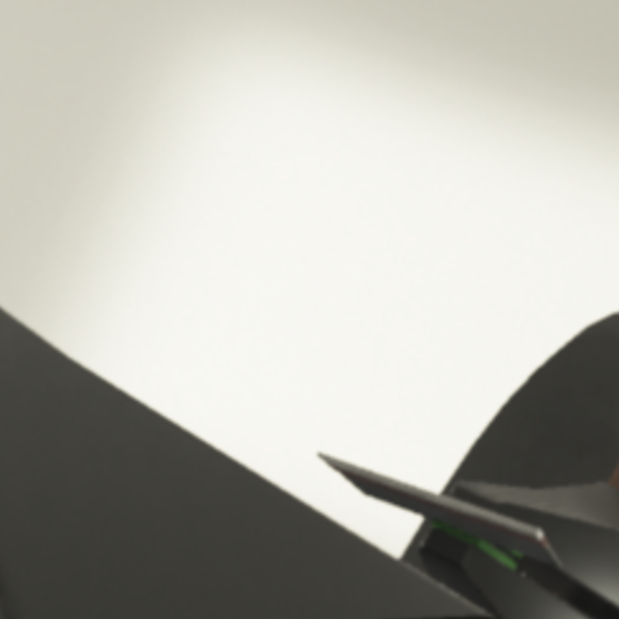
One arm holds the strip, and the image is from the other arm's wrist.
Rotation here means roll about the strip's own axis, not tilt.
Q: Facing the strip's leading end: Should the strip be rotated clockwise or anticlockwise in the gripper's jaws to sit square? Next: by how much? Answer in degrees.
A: clockwise, 5.4°
